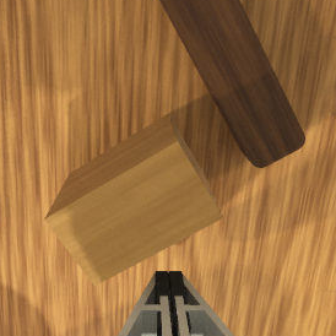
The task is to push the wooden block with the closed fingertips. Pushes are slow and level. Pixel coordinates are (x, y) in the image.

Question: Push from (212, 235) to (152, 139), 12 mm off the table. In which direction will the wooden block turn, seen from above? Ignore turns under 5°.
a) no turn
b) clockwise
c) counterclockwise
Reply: c
